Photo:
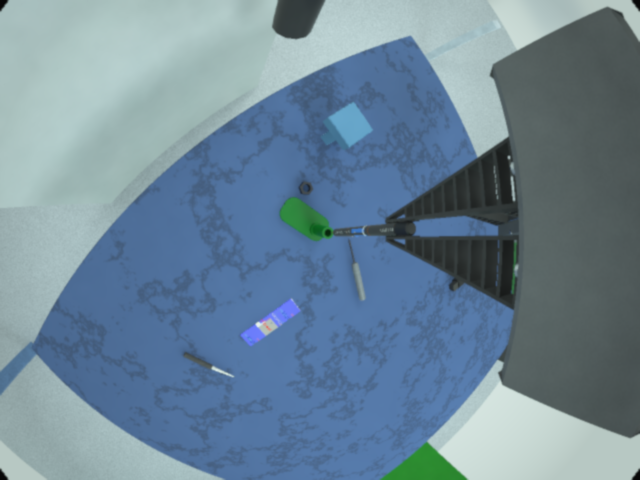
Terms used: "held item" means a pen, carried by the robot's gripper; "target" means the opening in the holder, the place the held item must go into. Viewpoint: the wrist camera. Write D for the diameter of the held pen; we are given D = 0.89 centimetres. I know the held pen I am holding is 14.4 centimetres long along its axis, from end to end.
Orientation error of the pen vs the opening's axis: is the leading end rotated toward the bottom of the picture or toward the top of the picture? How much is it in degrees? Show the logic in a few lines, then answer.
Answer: Leading end at (332,232)
50 mm back along its center line: (350,231)
If it were straight, that would be at (353,238)
The difference has a component of 5.7 px toward the top of the picture
At about 1.03 px/mm, that's 5.7 / 1.03 = 5.5 mm
Its tail end leans asin(5.5 / 50) = 6° that way, so its leading end points toward the bottom of the picture
=> 6° down

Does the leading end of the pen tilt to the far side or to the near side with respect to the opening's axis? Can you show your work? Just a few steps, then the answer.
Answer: Leading end at (332,232)
50 mm back along its center line: (350,231)
If it were straight, that would be at (353,238)
The difference has a component of 4.9 px to the near side
At about 0.89 px/mm, that's 4.9 / 0.89 = 5.5 mm
Its tail end leans asin(5.5 / 50) = 6° that way, so its leading end points to the far side
=> Far side

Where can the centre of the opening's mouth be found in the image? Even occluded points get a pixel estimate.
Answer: (328,232)

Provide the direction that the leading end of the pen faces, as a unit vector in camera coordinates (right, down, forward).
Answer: [-0.29, -0.01, 0.96]

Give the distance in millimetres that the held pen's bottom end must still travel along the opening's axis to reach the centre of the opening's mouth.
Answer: Unclear from this far: probably 0 to 17 mm. A closer look would settle it.

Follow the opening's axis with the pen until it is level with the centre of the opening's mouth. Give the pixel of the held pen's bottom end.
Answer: (329,231)
